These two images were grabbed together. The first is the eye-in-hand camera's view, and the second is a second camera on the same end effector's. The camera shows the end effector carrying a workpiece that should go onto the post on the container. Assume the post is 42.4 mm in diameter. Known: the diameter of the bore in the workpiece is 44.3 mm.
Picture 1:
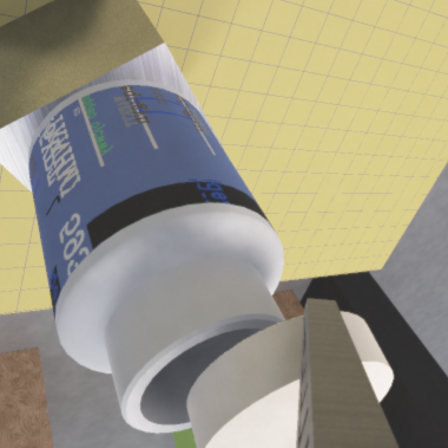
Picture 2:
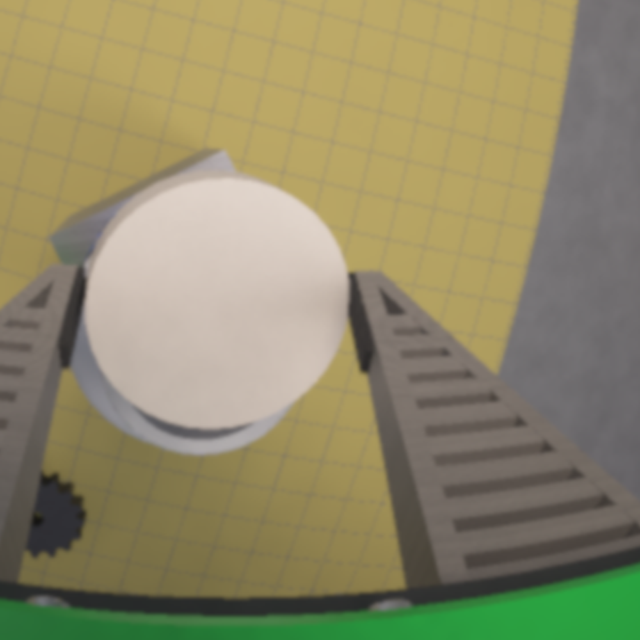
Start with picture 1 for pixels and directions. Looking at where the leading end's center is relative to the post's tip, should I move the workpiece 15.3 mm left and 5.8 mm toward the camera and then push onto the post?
No. Swing the workpiece's tail end 5 deg right and 2 deg toward the camera, pivoting on its leading end. Then make that move, and guide it straight on.
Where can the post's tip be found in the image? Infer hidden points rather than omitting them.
(214, 378)
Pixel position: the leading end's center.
(282, 370)
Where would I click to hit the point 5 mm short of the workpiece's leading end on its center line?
(289, 389)
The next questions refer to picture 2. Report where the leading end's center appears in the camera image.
(210, 290)
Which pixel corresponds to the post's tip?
(204, 363)
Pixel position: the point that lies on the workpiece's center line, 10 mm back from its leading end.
(218, 305)
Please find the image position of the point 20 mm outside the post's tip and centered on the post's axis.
(213, 395)
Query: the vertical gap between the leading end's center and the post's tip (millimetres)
4.1
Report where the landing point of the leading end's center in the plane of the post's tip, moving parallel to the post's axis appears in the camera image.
(208, 286)
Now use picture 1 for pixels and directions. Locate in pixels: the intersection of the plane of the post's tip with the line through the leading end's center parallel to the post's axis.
(275, 356)
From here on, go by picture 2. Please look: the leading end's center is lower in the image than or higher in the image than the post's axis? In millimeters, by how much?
16.4 mm higher
